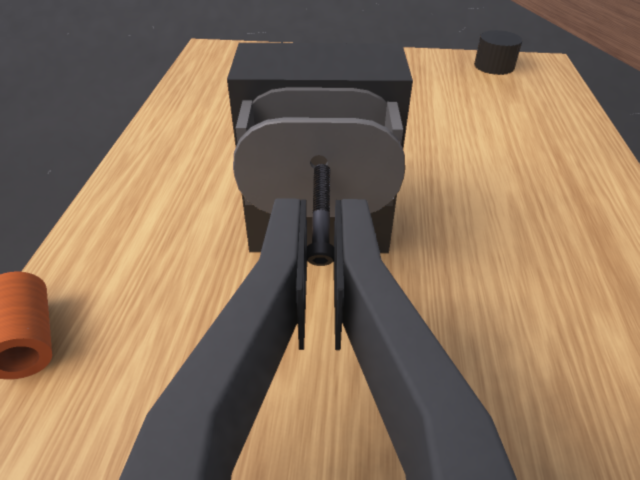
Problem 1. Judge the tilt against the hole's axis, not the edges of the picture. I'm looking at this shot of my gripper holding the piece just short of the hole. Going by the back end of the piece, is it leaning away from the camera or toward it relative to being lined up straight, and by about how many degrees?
Away from the camera, 18.9°
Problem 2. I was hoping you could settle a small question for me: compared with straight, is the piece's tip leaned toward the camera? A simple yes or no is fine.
Yes
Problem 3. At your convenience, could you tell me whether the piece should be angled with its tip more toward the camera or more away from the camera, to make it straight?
Away
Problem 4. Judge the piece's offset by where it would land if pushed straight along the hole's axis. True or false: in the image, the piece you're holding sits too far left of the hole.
False
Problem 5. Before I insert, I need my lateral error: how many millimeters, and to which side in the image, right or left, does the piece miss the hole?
0.9 mm, right
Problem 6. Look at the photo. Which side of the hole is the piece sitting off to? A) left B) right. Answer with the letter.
B
